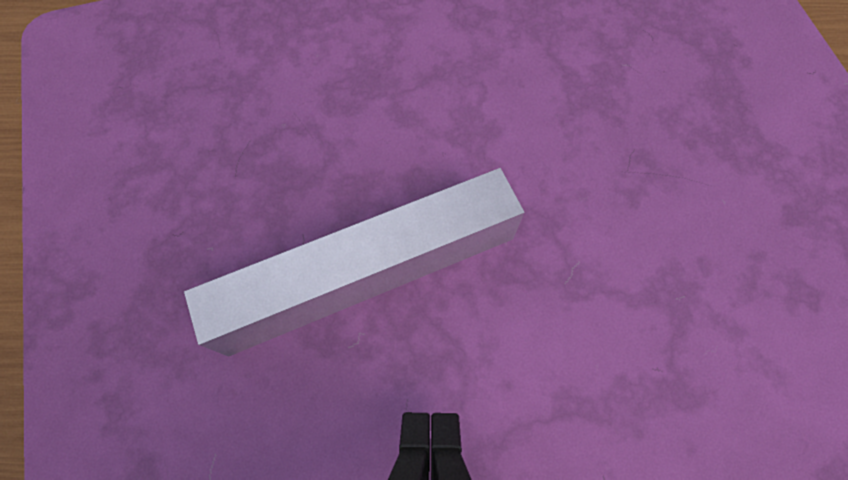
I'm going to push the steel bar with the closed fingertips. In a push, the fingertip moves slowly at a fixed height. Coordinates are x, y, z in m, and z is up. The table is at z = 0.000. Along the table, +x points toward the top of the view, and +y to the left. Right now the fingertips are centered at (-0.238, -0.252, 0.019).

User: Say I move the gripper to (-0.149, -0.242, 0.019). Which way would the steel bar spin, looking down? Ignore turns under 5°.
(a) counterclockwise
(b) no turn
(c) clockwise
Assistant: a

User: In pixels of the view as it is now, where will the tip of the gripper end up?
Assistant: (405, 195)

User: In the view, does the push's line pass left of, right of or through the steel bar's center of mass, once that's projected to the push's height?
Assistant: Right of it
